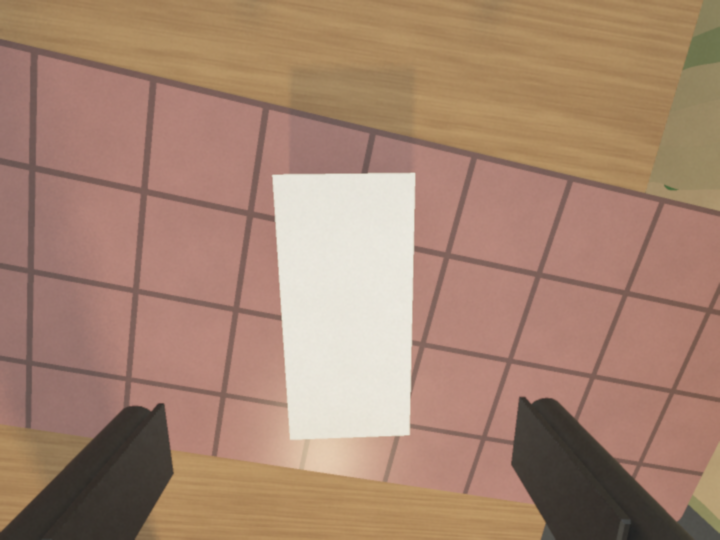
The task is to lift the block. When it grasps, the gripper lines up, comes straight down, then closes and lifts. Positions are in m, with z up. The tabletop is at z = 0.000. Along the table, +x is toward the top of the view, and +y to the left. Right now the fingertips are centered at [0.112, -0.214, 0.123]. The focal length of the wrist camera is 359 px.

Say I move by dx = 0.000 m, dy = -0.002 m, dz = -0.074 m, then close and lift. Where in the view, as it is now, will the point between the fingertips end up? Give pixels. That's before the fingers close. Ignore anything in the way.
[349, 322]

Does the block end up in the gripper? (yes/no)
no
